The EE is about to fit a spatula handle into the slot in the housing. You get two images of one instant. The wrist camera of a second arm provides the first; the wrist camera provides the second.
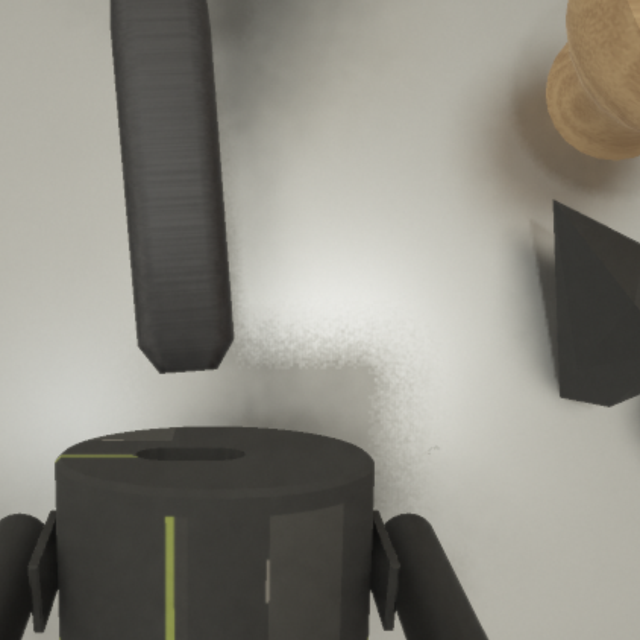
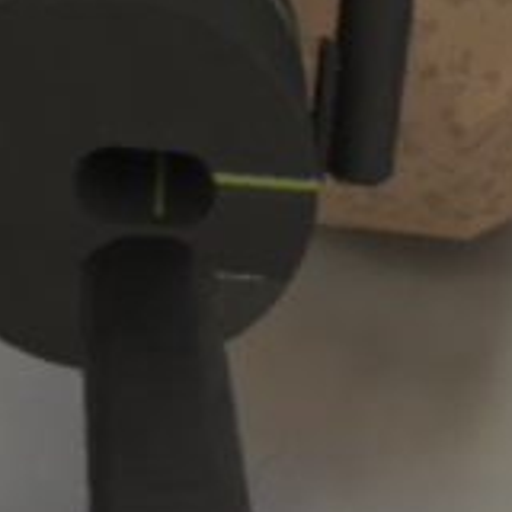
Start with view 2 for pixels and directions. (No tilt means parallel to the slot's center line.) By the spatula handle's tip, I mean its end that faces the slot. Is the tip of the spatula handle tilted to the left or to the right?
The tip is tilted to the left.
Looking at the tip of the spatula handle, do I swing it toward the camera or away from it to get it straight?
Away
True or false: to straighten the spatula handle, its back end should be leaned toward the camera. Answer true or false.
true
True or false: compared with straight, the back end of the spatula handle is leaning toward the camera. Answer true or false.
false
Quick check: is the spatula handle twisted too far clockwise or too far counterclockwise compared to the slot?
counterclockwise
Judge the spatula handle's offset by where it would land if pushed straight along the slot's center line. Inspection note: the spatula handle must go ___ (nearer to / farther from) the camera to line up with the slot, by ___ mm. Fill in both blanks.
Nearer to, 2.0 mm
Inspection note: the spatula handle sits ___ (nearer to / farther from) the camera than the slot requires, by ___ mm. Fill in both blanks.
Farther from, 2.0 mm
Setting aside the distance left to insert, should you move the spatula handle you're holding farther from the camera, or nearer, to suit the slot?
Nearer
